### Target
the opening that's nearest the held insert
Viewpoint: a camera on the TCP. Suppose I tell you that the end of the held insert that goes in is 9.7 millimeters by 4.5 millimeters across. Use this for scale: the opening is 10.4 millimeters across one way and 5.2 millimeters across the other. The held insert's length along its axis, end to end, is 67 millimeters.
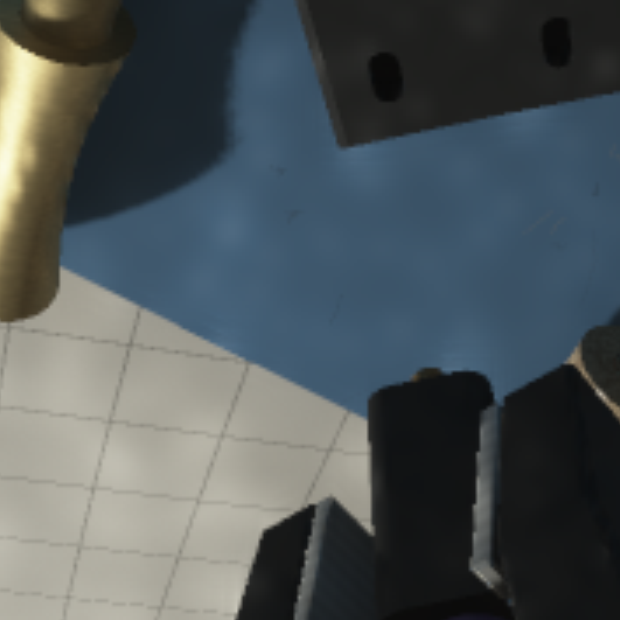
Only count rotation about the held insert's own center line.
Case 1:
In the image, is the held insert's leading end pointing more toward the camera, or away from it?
away
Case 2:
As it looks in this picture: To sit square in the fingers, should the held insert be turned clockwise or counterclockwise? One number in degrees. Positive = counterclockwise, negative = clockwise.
26
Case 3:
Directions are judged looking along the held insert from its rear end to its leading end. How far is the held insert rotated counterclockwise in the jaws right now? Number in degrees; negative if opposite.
-26
